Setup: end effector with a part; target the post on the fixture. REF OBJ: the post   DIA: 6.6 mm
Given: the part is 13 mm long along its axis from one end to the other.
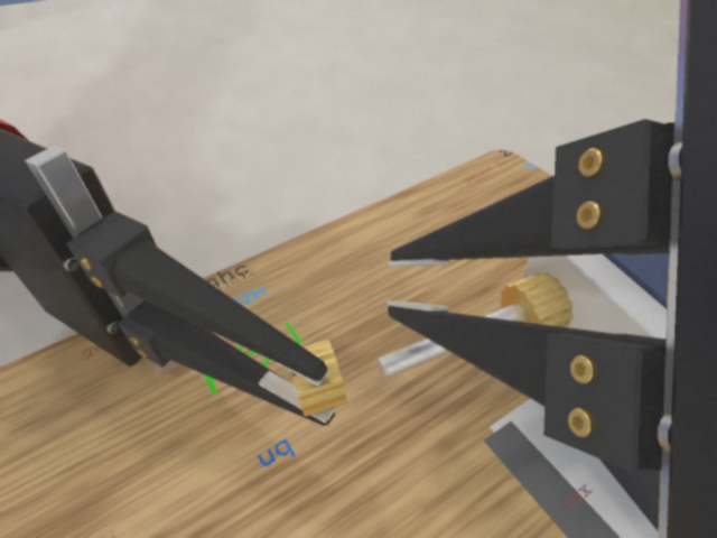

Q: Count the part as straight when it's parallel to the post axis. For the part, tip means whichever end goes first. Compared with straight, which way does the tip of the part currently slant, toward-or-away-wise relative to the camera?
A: Toward the camera
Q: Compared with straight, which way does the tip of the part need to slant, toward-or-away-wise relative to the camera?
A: Away from the camera
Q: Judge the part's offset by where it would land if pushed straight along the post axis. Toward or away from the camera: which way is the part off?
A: Away from the camera
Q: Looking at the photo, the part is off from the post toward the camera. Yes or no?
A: No
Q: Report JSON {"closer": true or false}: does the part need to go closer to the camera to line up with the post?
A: {"closer": true}
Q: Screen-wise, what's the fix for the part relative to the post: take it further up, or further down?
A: Take it further down on the screen.
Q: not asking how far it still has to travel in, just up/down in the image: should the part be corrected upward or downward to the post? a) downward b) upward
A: a
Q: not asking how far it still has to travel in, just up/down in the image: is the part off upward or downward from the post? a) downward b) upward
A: b
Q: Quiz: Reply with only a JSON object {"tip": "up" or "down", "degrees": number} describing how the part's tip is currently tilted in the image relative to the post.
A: {"tip": "down", "degrees": 4.3}
